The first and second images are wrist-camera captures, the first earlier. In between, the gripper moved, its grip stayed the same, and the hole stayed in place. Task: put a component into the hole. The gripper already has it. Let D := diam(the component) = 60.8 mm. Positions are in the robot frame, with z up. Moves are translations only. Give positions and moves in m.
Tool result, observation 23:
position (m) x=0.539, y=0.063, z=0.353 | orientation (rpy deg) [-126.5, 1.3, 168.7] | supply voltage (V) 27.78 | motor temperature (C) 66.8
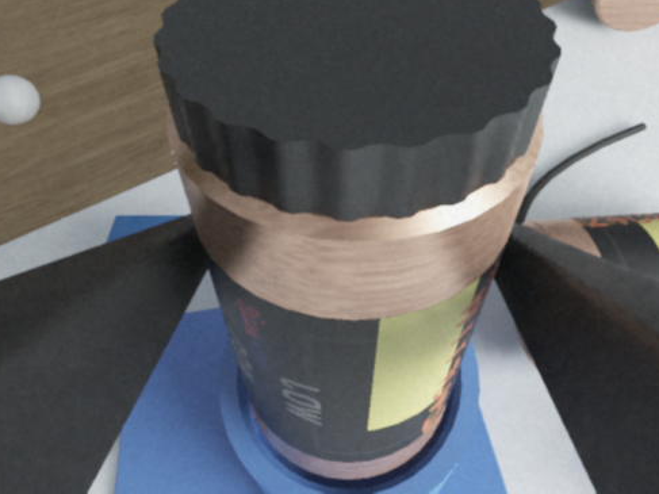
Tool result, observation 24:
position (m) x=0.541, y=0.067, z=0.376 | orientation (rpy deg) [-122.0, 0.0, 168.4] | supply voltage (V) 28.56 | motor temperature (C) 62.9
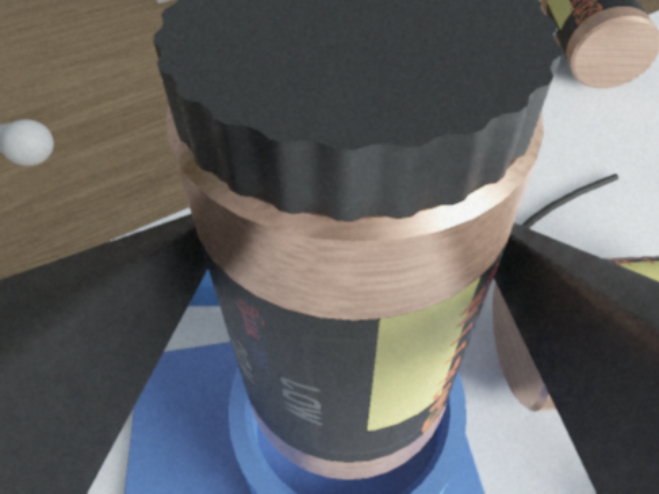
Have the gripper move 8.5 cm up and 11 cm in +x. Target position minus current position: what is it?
x=0.110, y=0.000, z=0.085
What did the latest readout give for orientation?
[-122.0, 0.0, 168.4]
